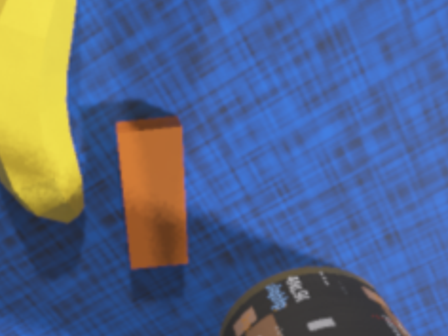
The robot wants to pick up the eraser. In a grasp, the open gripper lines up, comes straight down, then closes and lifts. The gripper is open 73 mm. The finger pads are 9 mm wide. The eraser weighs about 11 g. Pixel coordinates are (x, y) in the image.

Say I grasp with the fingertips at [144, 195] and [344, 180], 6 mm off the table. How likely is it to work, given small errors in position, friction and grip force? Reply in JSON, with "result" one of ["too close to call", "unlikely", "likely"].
{"result": "unlikely"}
